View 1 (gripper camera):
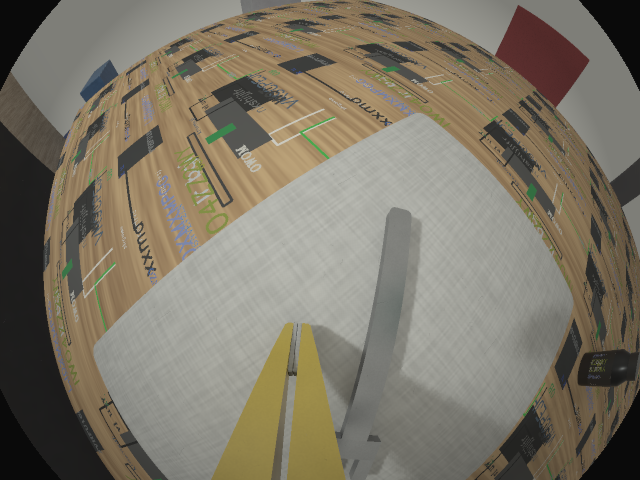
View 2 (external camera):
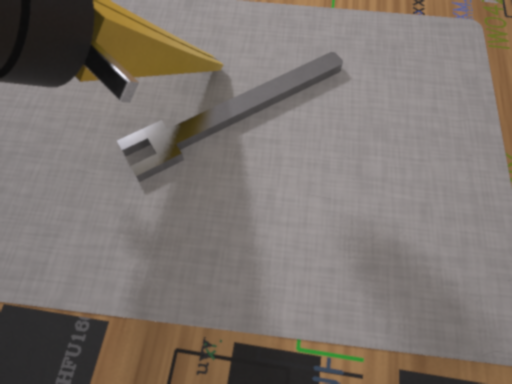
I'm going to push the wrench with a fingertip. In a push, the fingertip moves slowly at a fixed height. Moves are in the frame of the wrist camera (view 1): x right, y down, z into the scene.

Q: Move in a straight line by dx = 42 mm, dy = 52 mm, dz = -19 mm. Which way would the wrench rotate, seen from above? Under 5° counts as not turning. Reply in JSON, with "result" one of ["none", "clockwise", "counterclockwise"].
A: {"result": "counterclockwise"}
